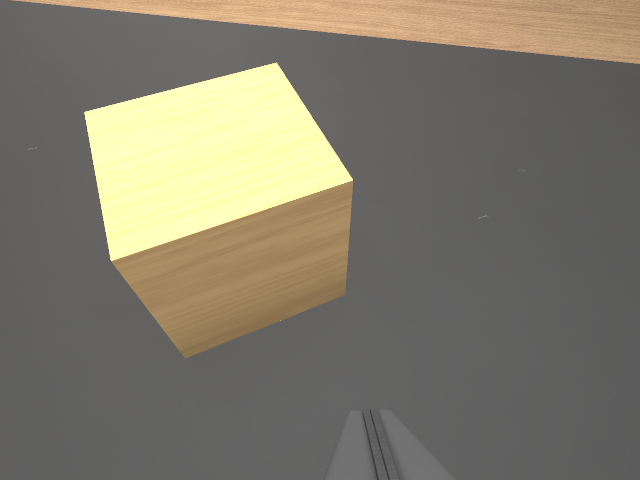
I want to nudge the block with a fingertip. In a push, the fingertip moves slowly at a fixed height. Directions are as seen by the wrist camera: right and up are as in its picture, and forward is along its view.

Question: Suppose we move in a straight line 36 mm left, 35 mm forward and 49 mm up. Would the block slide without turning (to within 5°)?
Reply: Yes.
